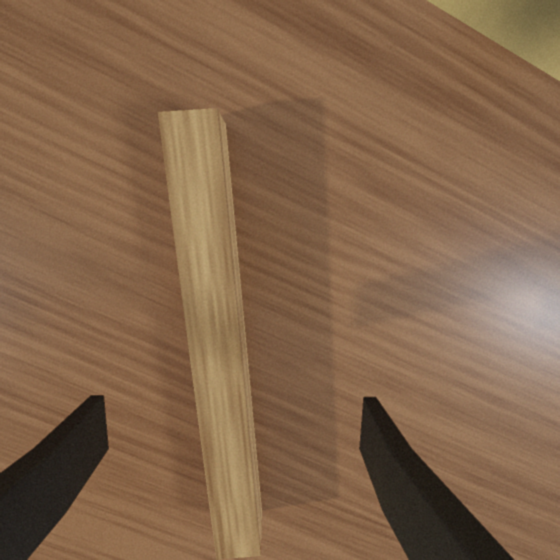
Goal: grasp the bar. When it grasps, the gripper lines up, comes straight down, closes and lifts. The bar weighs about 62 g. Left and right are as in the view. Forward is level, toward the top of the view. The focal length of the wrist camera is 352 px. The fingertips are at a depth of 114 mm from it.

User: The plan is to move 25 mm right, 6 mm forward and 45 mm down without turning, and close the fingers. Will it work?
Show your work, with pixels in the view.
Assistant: Open fingertips: (208, 347) and (391, 349)
Their height above the table: 14 mm
Way in: a finger hits the bar at (192, 336).
Answer: No

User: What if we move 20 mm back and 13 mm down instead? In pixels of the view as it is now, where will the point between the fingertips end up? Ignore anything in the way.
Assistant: (240, 450)

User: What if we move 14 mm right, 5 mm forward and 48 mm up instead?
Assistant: (282, 552)
